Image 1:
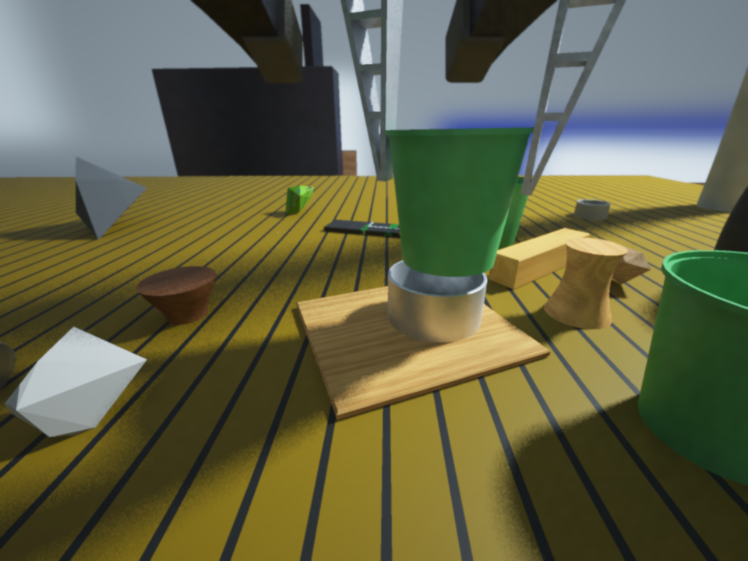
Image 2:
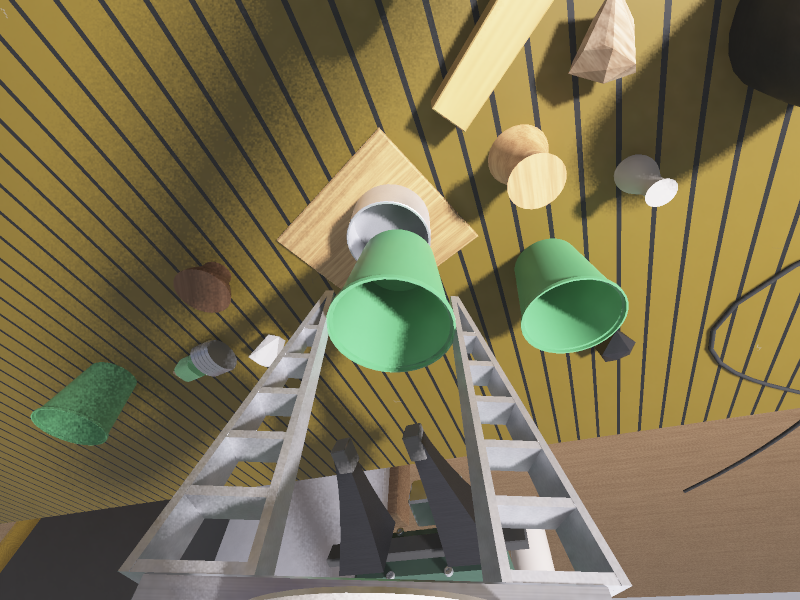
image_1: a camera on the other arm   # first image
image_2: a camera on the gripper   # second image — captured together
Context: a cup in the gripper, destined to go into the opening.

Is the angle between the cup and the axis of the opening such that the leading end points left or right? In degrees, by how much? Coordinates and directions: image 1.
right, 1 degree

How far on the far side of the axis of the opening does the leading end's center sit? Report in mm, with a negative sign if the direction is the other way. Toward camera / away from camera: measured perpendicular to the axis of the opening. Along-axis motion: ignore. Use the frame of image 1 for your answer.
-8.2

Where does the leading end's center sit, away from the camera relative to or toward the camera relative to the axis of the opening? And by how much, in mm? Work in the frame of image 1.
toward, 8.2 mm

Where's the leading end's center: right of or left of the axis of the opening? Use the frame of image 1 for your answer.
right

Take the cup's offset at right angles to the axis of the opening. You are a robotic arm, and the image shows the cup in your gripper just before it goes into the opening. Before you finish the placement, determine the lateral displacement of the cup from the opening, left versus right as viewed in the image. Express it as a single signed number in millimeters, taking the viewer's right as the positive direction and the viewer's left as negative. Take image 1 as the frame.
+4.7 mm
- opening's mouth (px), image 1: (436, 273)
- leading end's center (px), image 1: (447, 259)
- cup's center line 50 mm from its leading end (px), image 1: (455, 147)
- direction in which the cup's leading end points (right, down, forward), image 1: [0.02, 0.91, 0.41]
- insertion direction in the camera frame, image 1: [0.01, 0.91, 0.42]
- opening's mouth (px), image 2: (388, 241)
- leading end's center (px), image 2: (398, 262)
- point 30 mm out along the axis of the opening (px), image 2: (384, 269)
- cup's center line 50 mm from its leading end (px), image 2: (391, 319)
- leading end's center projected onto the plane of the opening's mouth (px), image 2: (398, 252)
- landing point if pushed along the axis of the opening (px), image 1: (445, 280)
